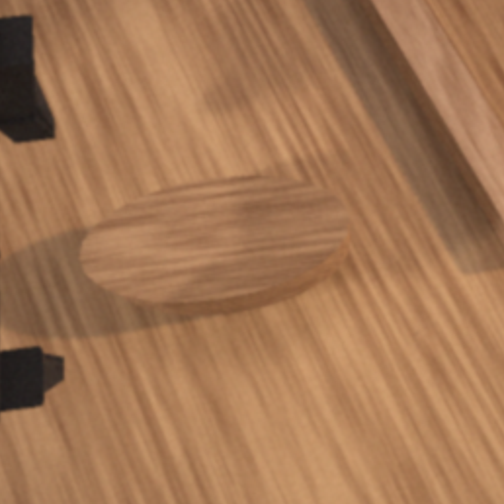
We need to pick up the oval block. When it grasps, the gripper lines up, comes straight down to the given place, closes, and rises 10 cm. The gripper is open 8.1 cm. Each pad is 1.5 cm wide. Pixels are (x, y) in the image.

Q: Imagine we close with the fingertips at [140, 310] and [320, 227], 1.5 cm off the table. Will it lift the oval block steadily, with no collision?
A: No
